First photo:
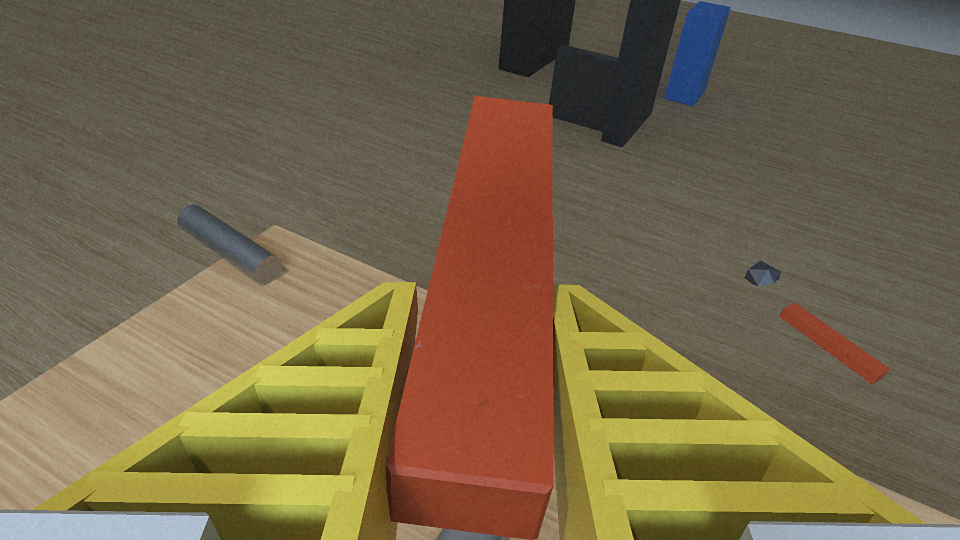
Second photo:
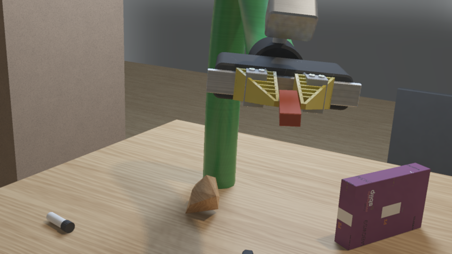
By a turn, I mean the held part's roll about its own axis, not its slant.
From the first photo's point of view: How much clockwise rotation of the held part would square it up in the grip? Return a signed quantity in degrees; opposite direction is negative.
-4
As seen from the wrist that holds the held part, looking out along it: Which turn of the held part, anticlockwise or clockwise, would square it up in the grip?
anticlockwise
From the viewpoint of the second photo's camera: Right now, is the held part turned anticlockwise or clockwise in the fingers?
anticlockwise
